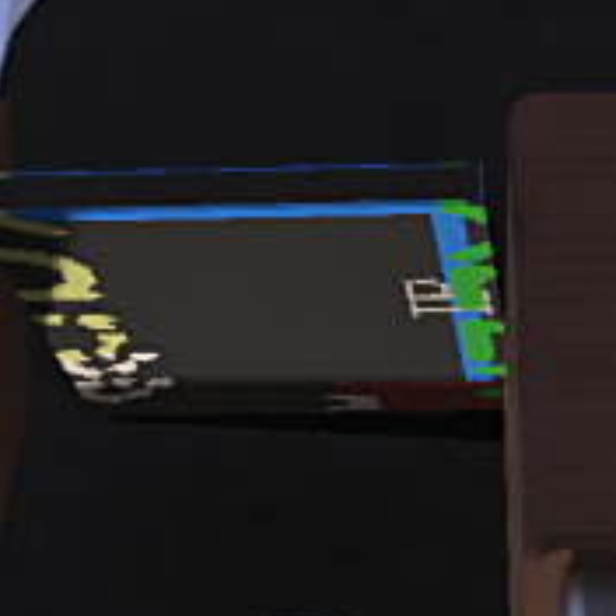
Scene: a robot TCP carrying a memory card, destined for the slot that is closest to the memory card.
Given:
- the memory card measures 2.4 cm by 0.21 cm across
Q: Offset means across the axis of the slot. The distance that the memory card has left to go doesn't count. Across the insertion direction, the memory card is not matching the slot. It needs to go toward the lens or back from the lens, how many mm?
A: Back from the lens, 1 mm.
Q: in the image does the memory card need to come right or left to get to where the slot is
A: right
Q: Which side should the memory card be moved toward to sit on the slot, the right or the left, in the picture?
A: right
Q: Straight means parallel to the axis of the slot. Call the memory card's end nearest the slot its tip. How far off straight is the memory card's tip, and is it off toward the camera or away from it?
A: 4°, away from the camera
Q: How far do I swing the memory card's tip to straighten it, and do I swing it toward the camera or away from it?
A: 4°, toward the camera
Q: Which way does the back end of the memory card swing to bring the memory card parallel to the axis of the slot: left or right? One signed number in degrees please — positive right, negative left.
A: +5
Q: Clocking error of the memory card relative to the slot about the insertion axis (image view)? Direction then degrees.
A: CCW 3 deg
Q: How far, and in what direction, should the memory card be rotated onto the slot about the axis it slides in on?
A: 3 degrees clockwise
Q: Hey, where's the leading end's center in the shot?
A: (305, 395)
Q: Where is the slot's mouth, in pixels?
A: (320, 411)
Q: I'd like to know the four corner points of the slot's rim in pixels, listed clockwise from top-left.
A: (114, 379), (531, 401), (530, 443), (109, 421)
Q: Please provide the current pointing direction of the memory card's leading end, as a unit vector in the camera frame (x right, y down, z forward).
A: [0.11, 0.41, 0.91]
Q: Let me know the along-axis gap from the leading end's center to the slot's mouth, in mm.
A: 5
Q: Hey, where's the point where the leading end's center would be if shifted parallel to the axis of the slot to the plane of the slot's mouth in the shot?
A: (308, 429)
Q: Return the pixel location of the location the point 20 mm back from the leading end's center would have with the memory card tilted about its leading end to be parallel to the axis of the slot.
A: (290, 247)
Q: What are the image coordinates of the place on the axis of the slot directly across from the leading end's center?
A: (317, 376)
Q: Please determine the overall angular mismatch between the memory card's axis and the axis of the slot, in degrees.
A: 6
